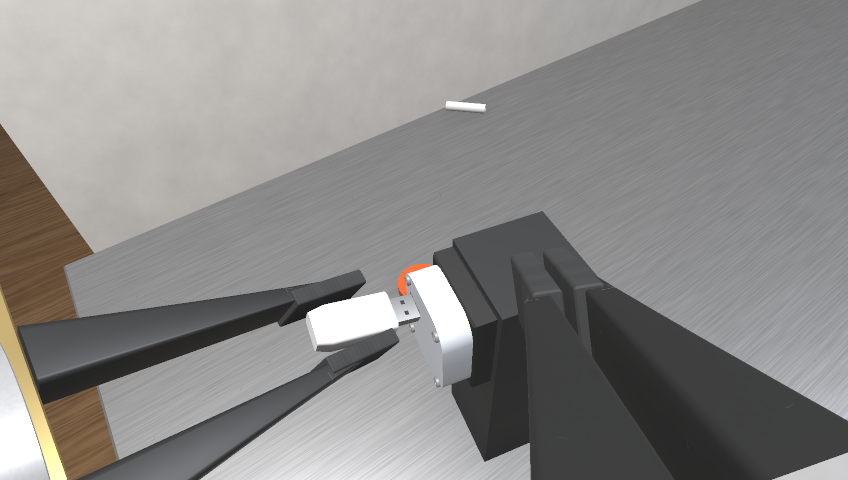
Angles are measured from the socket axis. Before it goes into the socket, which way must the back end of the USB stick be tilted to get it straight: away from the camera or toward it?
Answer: The back end must be tilted 13° away from the camera.
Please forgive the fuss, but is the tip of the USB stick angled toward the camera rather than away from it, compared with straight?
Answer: No
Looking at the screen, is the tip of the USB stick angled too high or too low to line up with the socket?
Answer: Too low
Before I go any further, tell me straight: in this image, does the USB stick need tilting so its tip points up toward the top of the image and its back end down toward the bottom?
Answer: Yes
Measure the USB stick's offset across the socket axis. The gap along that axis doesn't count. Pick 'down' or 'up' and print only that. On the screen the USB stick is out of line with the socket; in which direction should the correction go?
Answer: up
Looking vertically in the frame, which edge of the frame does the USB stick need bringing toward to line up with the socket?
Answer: The top edge
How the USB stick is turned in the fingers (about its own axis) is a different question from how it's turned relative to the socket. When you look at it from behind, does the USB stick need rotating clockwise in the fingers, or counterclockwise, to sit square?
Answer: clockwise
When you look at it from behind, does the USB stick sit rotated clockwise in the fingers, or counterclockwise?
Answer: counterclockwise
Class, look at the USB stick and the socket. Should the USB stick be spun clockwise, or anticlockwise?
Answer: anticlockwise
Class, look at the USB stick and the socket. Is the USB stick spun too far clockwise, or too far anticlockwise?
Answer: clockwise
